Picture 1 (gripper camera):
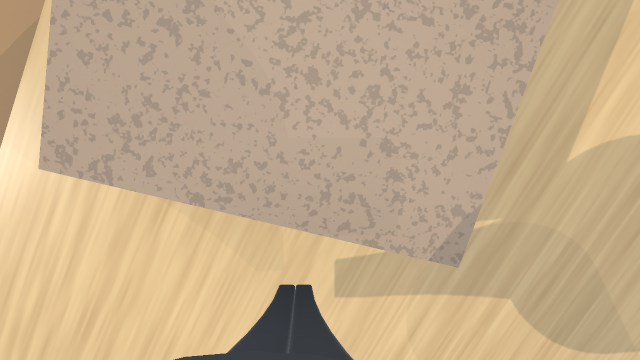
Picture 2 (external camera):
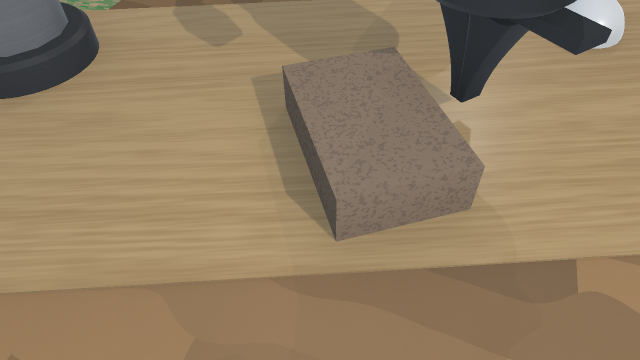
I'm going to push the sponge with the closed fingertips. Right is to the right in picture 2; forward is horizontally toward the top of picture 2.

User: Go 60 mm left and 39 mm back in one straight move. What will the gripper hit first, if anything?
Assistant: The sponge
